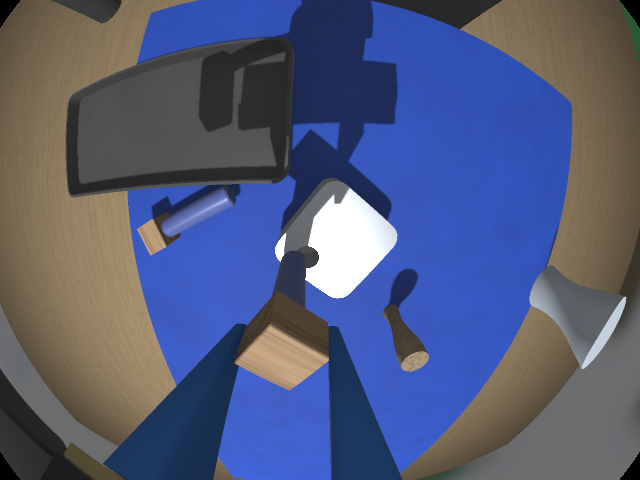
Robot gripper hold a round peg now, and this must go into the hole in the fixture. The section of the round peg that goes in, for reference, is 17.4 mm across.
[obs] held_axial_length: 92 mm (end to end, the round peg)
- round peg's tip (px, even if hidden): [293, 261]
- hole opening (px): [306, 257]
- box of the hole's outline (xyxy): [294, 246, 319, 268]
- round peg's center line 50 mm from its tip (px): [288, 301]
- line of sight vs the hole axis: 23°
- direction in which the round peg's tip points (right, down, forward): [-0.05, -0.32, 0.95]
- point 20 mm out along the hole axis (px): [306, 269]
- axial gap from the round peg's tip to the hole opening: 7.4 mm
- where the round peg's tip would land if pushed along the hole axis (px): [294, 257]

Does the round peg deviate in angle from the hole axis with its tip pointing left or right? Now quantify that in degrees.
0°

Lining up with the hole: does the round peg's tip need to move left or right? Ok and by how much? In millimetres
right, 9.3 mm

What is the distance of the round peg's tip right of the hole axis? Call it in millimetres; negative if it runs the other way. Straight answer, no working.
-9.3
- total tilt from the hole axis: 0°
